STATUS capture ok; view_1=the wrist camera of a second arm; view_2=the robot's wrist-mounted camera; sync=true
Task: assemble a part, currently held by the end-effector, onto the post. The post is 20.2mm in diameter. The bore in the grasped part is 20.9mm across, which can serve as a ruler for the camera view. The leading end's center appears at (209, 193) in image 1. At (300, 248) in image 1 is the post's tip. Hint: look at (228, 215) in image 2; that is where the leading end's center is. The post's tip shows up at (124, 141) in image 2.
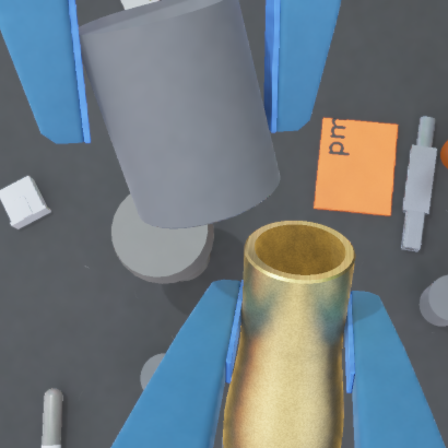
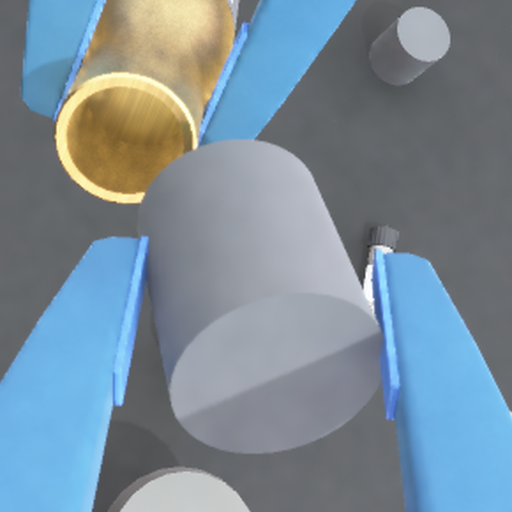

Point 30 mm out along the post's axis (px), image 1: (315, 86)
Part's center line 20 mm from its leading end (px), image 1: (175, 79)
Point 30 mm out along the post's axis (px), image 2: (89, 246)
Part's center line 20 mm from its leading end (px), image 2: (260, 315)
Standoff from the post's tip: 9.4 mm
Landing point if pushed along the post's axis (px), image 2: (231, 185)
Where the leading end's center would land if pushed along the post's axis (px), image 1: (209, 239)
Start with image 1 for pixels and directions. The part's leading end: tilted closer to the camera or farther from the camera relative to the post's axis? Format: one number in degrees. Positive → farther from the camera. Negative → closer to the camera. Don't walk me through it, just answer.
-5
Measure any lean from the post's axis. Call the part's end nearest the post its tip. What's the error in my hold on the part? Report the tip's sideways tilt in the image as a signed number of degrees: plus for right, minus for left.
16°
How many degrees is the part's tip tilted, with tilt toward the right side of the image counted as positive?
16°
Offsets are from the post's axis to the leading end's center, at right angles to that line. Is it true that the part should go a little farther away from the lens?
No
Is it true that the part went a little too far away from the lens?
Yes
